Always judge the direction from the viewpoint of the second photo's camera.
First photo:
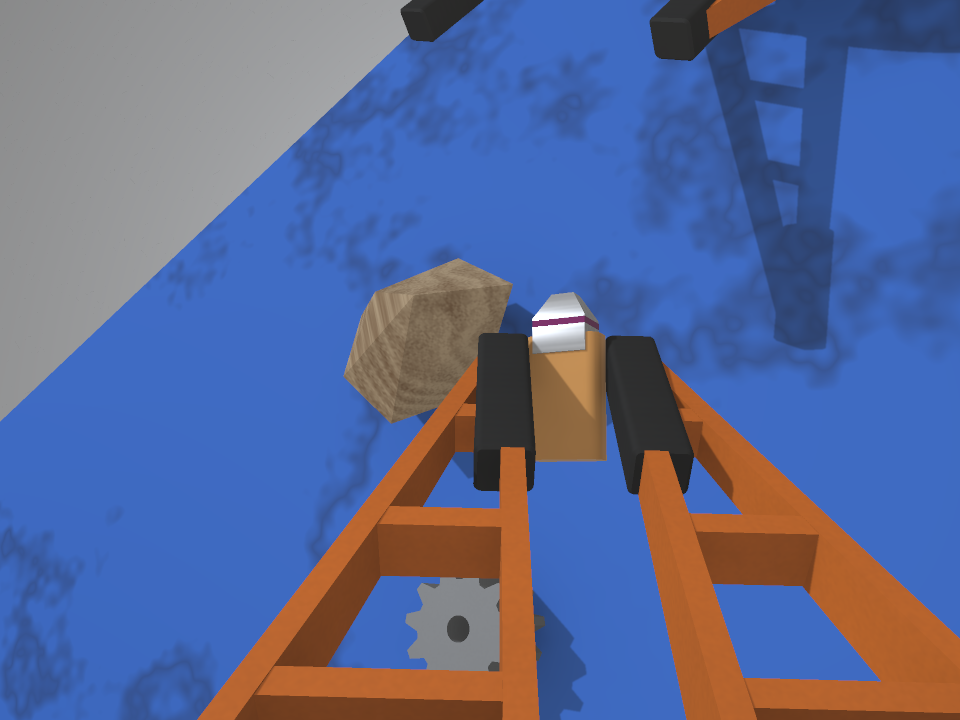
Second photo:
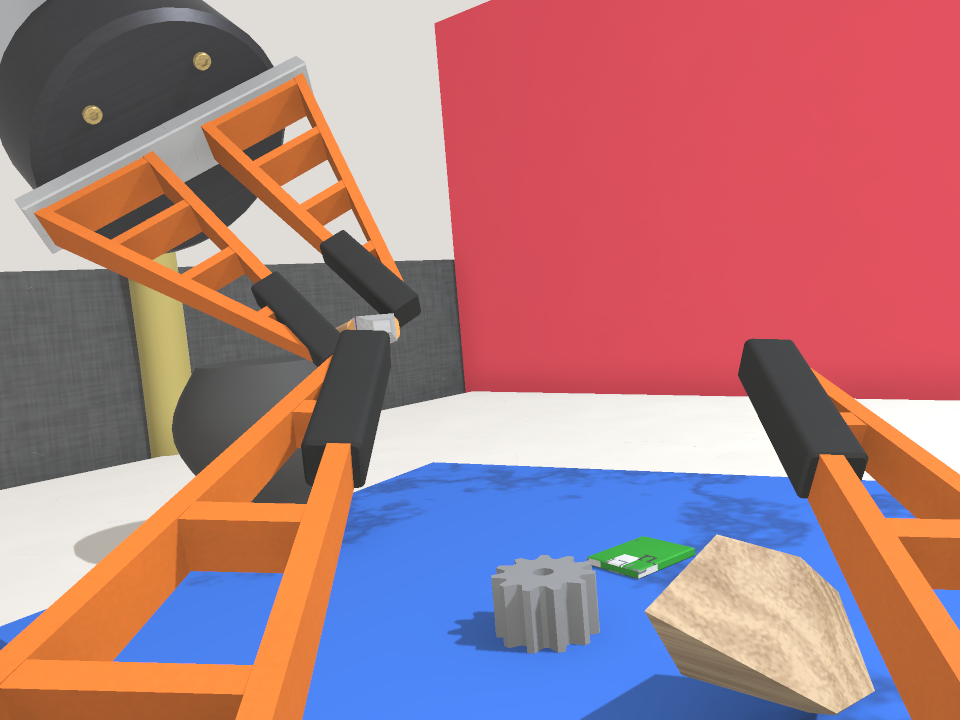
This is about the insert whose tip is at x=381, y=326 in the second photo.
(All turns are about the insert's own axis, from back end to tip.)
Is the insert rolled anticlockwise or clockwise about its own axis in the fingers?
Clockwise
